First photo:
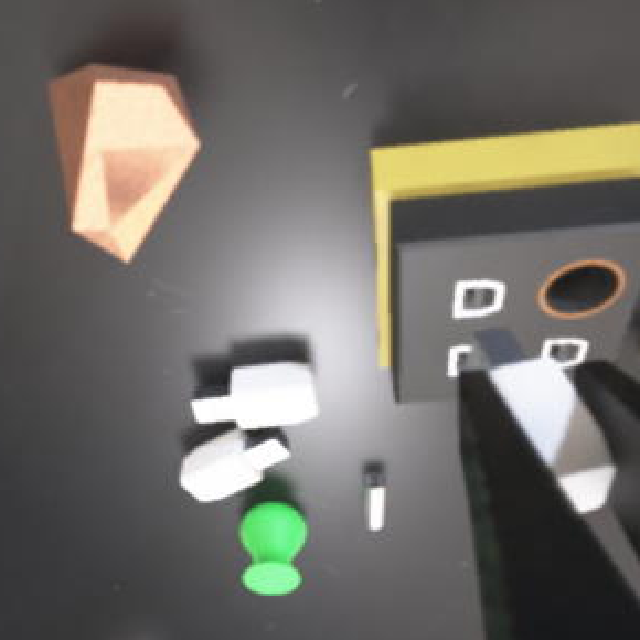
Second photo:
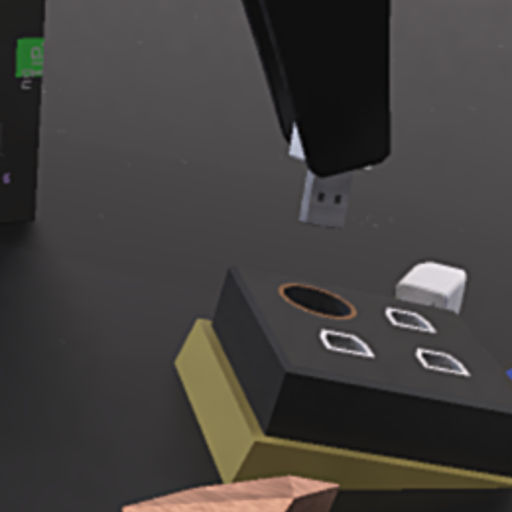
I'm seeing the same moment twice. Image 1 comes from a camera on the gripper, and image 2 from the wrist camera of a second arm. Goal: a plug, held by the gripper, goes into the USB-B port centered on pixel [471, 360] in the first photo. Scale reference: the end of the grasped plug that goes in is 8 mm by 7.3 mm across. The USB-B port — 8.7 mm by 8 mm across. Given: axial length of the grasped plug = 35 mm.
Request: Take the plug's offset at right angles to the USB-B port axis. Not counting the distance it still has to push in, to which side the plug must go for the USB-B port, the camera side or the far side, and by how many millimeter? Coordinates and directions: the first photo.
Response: To the far side, 38.6 mm.

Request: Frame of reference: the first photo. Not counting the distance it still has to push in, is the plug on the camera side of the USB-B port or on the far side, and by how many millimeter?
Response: On the camera side, 38.6 mm.

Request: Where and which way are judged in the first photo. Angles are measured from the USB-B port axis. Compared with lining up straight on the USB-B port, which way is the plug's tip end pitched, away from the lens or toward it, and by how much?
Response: Away from the lens, 2°

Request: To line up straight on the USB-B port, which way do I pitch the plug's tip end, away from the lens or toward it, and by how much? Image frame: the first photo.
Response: Toward the lens, 2°

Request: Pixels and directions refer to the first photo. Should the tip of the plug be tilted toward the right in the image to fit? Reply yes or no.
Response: yes

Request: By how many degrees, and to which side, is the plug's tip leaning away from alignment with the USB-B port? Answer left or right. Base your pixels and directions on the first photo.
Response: 12 degrees, left

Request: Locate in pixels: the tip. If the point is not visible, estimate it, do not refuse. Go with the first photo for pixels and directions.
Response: [488, 342]

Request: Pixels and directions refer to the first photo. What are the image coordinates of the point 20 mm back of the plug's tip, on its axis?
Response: [535, 422]

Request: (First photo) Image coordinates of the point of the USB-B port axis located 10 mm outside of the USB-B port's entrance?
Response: [478, 392]

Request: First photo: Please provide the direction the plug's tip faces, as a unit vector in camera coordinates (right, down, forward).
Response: [-0.20, -0.67, 0.71]

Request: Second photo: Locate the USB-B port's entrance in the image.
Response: [440, 361]

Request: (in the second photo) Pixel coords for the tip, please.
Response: [318, 224]

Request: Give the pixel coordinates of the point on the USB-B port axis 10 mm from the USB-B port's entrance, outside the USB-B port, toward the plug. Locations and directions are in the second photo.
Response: [455, 320]

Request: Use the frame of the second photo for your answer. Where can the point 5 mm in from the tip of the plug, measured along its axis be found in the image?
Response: [323, 199]

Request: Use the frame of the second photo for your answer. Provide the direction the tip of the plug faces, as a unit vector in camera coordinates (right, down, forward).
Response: [-0.17, 0.95, 0.27]

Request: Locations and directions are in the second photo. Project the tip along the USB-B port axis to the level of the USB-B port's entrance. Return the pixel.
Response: [281, 337]

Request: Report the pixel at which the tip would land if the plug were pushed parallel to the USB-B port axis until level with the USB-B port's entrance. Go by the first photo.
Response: [465, 250]
